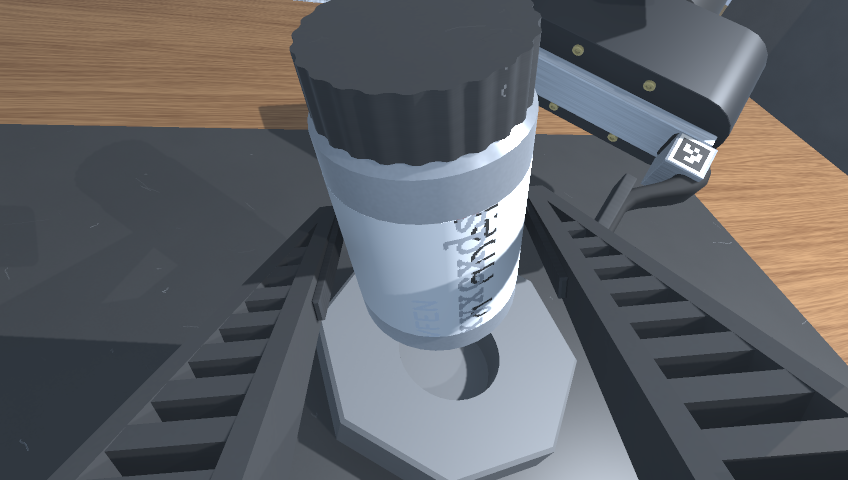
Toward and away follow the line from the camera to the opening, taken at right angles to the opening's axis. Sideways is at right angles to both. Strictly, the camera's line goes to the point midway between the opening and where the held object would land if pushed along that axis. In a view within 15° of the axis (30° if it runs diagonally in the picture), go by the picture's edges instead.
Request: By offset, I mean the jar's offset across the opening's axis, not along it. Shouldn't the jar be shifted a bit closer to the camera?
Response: No
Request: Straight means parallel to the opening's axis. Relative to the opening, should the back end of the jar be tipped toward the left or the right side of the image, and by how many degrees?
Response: Toward the right side, 15 degrees
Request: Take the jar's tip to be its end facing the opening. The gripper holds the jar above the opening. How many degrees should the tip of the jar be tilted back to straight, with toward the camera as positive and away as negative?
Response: +9°
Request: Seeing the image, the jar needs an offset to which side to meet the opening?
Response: The right
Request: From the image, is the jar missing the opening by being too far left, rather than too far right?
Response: Yes
